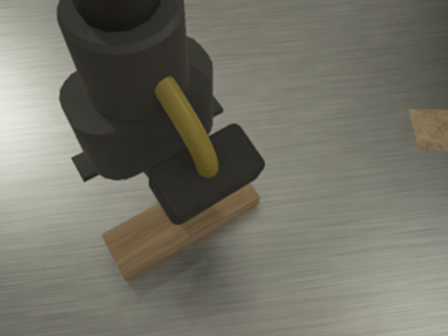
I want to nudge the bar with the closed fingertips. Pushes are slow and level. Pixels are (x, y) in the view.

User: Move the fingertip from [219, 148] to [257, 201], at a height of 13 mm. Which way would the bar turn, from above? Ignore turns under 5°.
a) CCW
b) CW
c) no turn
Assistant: b
